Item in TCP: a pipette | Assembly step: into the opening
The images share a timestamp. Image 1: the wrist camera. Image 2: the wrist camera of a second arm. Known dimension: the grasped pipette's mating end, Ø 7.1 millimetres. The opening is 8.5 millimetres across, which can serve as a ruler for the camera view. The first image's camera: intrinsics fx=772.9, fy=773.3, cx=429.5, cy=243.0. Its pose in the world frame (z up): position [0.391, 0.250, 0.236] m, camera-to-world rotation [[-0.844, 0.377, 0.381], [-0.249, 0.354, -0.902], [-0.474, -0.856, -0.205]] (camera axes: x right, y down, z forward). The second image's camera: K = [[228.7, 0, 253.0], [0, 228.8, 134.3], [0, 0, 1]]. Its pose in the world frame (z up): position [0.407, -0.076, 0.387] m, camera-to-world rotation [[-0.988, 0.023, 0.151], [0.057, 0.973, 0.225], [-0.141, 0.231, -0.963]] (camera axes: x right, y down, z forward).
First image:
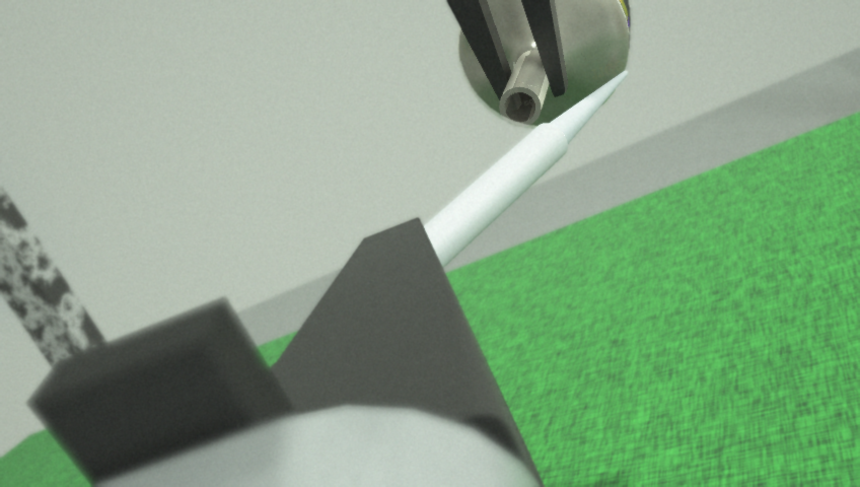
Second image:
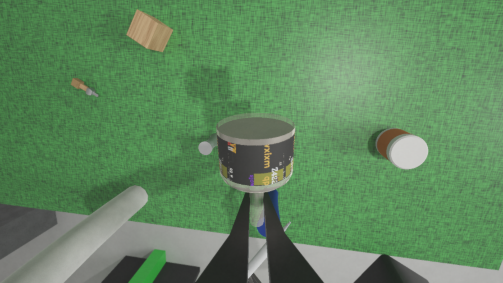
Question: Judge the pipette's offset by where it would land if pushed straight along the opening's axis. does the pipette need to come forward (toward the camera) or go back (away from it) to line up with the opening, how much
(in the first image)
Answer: back, 15 mm

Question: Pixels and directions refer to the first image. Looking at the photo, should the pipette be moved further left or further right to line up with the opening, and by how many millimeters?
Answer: Further left, 25 mm

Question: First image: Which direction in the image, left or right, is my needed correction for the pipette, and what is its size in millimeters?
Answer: Left, 25 mm

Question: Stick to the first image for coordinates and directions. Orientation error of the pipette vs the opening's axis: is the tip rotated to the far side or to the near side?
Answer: Near side

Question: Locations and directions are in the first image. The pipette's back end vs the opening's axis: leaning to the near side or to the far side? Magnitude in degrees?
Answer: Far side, 18.5°

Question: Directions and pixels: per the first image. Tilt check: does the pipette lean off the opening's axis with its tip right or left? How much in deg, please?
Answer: Right, 25.6°
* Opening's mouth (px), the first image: [519, 107]
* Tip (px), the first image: [625, 73]
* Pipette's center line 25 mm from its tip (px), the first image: [571, 121]
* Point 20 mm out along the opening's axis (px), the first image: [509, 135]
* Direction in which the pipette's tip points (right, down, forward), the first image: [0.64, -0.58, 0.50]
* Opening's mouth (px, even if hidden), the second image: [256, 221]
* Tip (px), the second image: [290, 222]
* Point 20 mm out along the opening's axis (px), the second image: [257, 239]
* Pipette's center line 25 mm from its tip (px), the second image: [274, 240]
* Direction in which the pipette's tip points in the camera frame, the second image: [0.50, -0.79, -0.35]
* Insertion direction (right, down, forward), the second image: [-0.02, -0.93, -0.38]
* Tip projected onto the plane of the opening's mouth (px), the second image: [290, 221]
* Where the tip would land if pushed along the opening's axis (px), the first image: [625, 72]

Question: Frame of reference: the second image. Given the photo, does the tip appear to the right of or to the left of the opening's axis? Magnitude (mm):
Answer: Right, 29 mm
